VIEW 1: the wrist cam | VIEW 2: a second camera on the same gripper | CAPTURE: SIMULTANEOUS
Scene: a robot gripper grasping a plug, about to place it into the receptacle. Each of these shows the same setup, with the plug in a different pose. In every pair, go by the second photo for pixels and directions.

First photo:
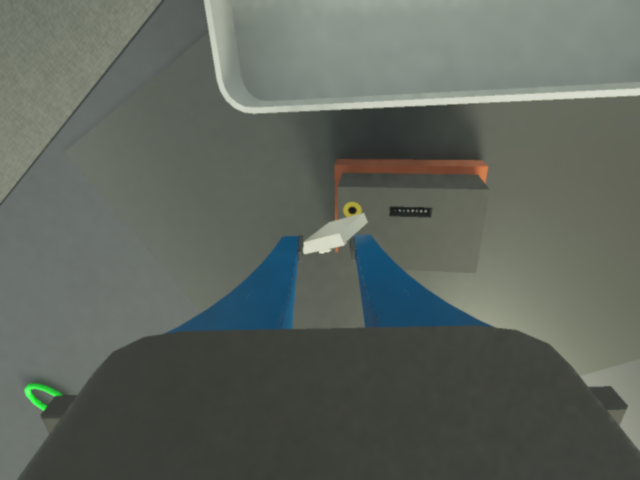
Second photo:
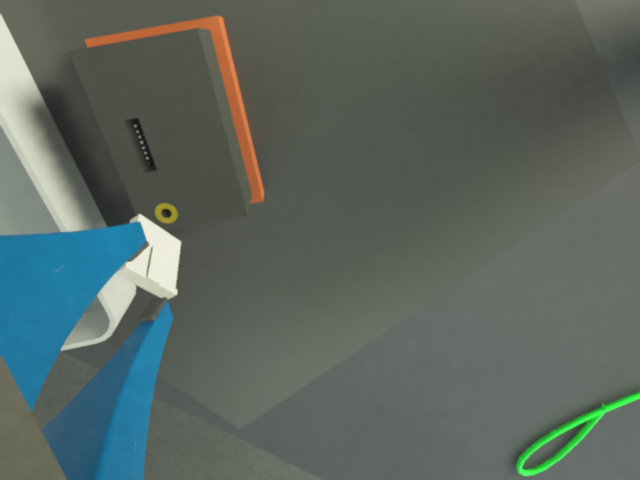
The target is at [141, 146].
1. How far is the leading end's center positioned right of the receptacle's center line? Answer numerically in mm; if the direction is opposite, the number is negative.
4.5

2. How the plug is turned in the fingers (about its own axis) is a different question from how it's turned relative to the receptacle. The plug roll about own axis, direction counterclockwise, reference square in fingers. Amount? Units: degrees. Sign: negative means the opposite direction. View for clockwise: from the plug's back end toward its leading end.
25

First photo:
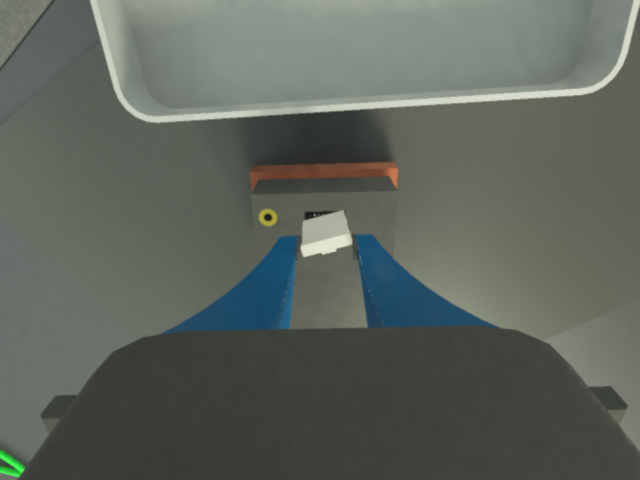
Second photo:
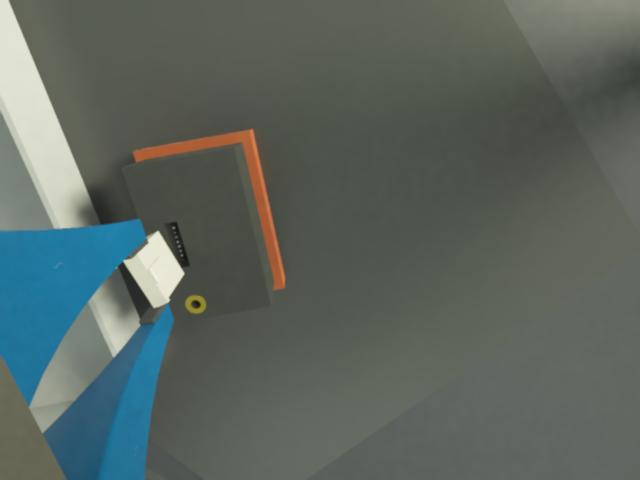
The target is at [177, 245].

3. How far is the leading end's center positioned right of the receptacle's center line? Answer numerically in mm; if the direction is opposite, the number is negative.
-1.7

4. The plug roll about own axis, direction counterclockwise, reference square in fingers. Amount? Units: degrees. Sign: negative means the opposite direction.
14

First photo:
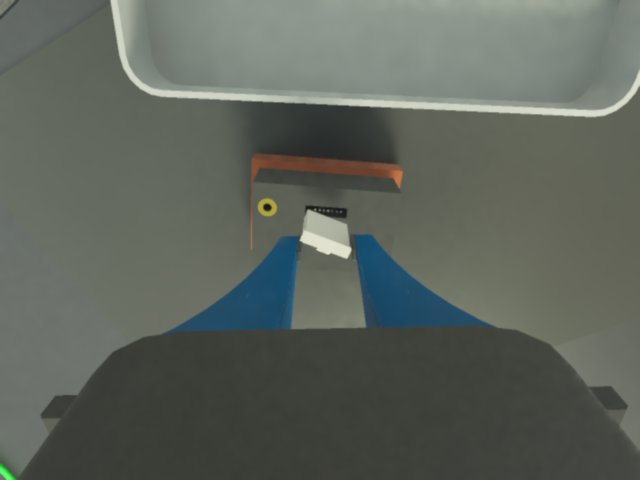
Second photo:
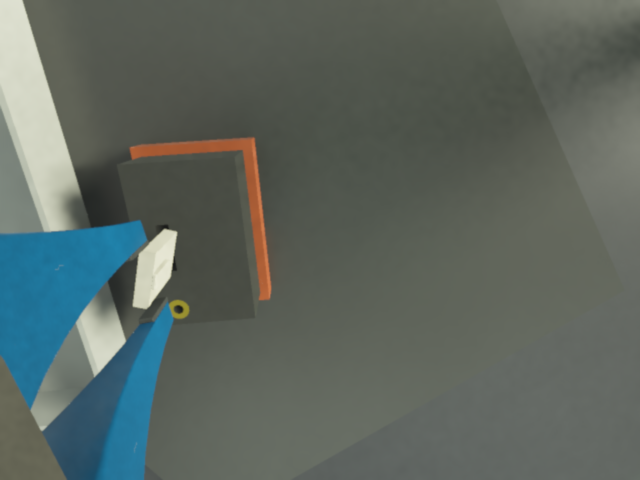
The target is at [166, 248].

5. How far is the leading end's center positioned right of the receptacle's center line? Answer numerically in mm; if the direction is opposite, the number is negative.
2.2

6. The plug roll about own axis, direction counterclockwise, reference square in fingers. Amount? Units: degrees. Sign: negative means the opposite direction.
-24

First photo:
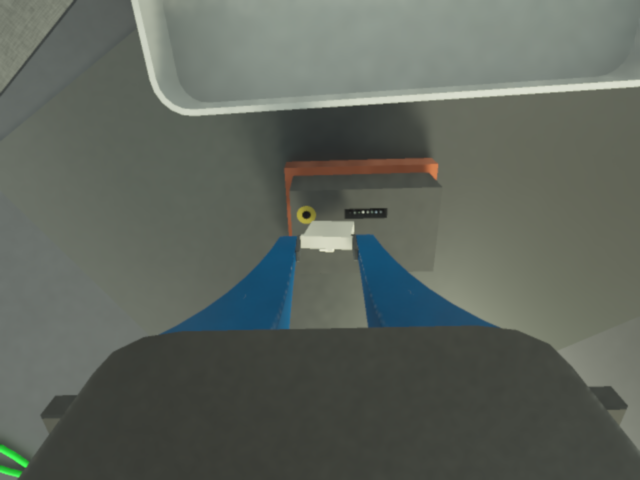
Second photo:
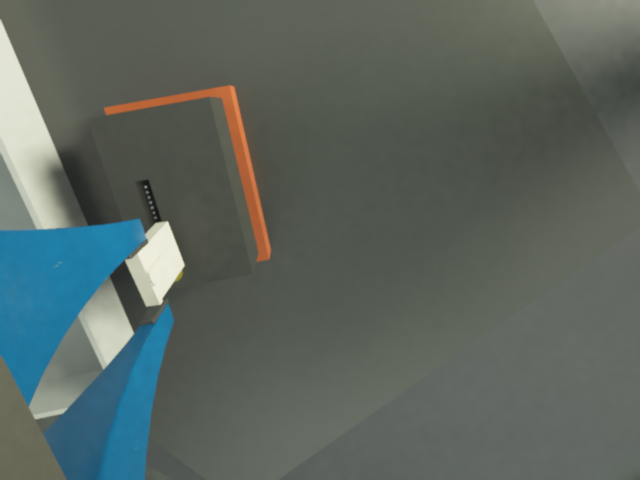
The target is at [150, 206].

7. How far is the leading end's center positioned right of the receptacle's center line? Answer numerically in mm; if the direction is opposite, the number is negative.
6.8

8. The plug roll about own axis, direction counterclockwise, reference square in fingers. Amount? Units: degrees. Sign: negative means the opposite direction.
-1

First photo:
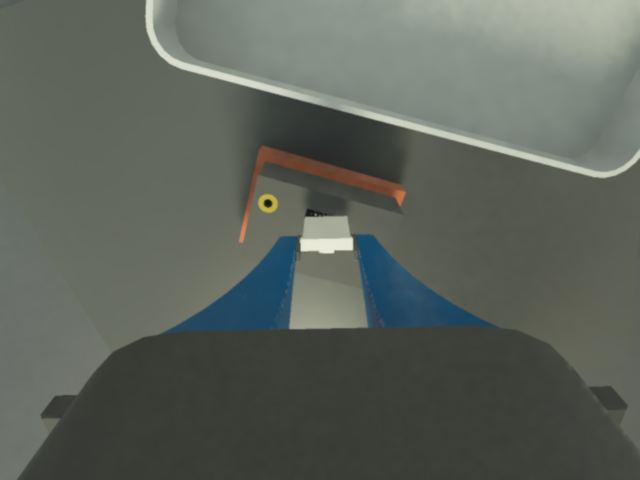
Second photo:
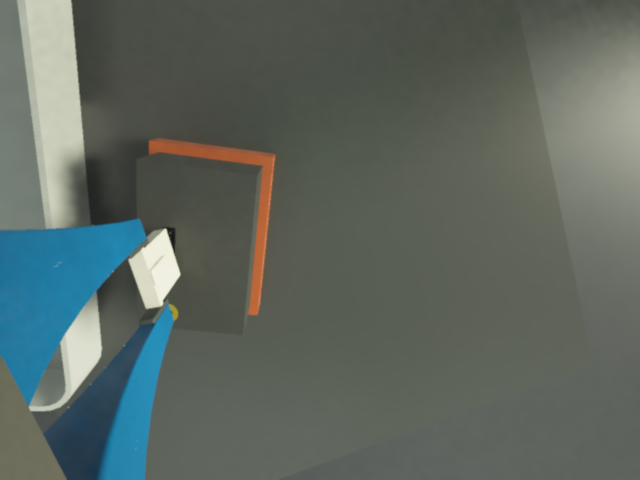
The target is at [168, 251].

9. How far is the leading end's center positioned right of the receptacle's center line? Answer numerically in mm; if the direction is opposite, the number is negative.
0.2

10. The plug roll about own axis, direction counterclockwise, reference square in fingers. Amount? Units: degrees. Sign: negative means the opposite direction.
0

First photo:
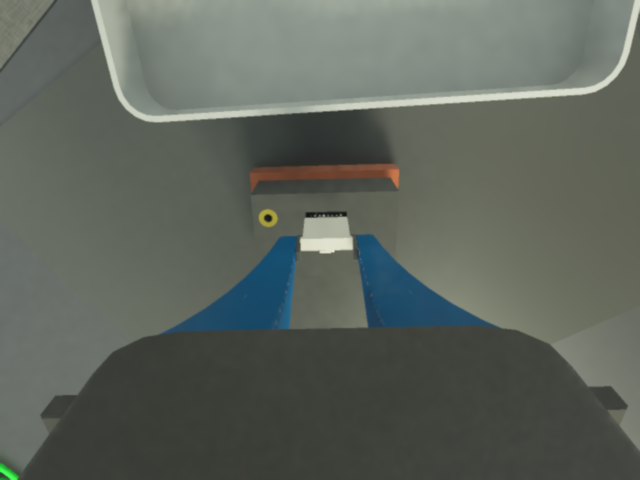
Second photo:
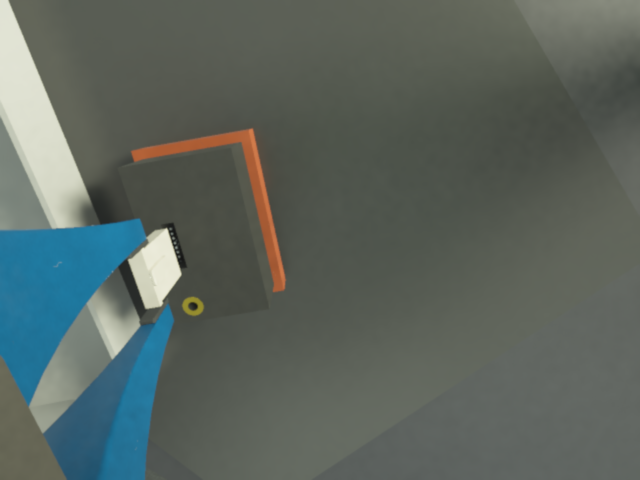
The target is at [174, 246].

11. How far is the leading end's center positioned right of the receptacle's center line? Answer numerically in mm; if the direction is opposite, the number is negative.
-0.1

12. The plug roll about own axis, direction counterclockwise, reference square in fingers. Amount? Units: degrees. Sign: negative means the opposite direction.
0
